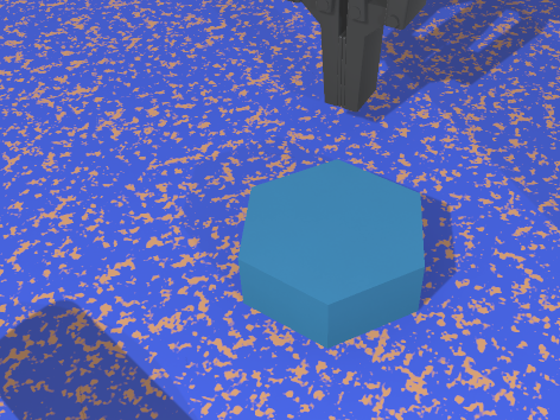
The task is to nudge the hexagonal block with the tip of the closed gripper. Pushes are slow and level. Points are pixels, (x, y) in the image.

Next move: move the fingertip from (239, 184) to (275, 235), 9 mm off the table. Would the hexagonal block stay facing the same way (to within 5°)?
No.
